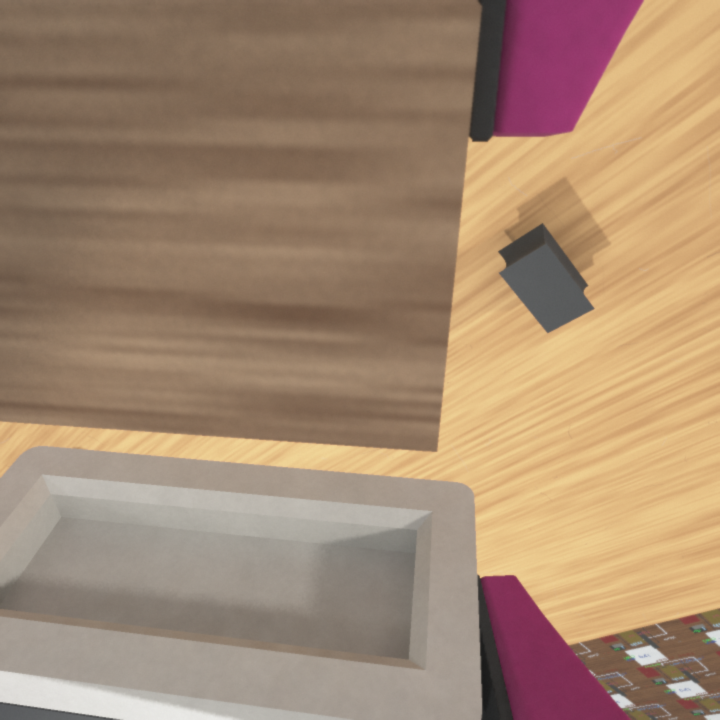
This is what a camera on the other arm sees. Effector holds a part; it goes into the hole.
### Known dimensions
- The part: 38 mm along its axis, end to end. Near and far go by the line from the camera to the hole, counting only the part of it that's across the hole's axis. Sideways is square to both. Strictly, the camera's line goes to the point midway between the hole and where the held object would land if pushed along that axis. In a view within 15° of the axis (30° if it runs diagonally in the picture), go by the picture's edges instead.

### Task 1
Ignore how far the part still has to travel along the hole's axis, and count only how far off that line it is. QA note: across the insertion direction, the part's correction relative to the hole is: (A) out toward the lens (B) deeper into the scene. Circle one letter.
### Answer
A
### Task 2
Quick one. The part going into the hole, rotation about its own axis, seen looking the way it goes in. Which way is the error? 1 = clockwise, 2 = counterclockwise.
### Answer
2
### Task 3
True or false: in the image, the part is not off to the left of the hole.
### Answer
True
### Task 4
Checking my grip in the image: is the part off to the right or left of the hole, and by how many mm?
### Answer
Right, 3.2 mm
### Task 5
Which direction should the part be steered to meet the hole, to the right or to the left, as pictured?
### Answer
It should be steered to the left.
